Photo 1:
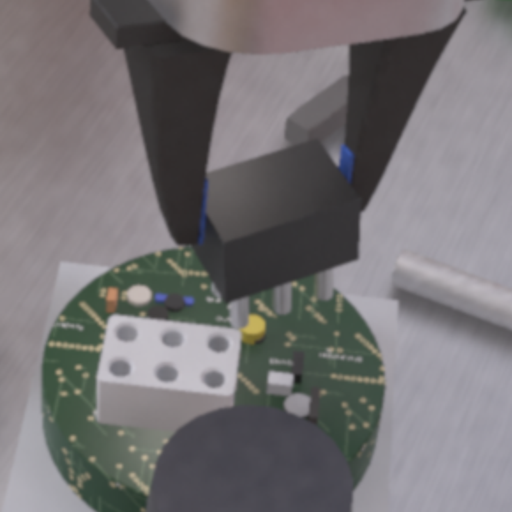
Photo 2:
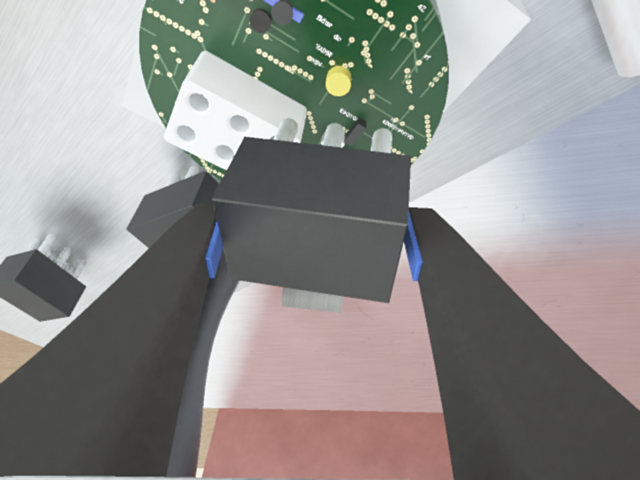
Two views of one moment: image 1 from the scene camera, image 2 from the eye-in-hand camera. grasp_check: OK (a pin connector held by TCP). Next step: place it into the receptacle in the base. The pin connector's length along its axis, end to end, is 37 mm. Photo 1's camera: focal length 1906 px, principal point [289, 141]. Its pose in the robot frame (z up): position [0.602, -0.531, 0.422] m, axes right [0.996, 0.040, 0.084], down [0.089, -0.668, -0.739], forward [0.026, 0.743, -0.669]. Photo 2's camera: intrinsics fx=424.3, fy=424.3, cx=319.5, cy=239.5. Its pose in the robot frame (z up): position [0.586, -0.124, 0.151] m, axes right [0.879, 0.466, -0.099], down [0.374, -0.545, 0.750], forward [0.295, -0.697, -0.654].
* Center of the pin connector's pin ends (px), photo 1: [272, 292]
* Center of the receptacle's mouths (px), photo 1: [170, 354]
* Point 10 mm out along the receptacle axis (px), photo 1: [172, 328]
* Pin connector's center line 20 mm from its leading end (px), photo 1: [272, 238]
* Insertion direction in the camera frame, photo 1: [-0.08, 0.74, 0.67]
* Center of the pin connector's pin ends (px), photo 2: [334, 150]
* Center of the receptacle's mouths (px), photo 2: [231, 140]
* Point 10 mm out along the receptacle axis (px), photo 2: [222, 162]
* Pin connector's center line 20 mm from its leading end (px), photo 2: [321, 200]
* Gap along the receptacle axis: 7.5 mm
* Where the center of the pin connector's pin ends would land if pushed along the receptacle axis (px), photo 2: [336, 134]
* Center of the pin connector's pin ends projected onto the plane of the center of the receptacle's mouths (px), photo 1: [270, 311]

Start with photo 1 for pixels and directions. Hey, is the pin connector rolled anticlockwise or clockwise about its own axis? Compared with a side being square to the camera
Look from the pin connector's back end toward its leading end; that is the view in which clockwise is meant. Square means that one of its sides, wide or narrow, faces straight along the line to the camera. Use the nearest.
Anticlockwise

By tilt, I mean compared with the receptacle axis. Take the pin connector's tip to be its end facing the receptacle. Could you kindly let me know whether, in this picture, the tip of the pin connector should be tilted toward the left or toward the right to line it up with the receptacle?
The tip should be tilted toward the left.

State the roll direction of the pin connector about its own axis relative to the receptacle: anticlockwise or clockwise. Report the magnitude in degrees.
Anticlockwise, 29°

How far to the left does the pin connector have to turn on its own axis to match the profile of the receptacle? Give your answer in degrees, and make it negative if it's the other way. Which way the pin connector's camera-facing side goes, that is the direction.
29

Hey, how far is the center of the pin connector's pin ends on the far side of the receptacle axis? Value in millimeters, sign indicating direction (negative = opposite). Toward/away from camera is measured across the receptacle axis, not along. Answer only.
17.9

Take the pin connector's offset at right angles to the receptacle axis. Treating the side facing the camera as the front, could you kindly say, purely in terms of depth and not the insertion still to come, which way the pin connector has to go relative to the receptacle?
Toward the front

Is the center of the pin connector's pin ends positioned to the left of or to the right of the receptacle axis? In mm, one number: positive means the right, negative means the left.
24.9

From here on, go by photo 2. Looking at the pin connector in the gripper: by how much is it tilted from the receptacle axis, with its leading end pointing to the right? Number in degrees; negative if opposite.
5

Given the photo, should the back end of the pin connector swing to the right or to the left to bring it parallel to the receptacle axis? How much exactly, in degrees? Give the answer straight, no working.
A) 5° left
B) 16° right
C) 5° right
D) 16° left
C
